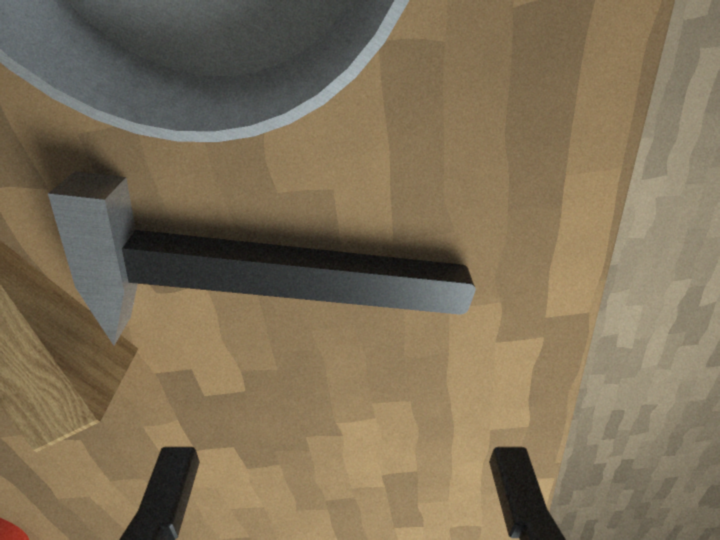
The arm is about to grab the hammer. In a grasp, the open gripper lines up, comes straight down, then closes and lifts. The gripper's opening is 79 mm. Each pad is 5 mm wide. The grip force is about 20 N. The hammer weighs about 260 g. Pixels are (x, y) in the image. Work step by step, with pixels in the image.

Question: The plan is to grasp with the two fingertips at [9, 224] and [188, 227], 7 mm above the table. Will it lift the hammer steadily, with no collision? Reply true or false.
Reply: Way in: clear.
The fingers overlap it by 14 mm from their tips.
Width at the pads: 21 mm
Once gripped, the pads press on it about 5° from head-on.
Weight: about 260 g
Center of mass: [128, 254], 16 mm horizontally from the middle of where it's gripped
The pads can hold that.
Answer: true
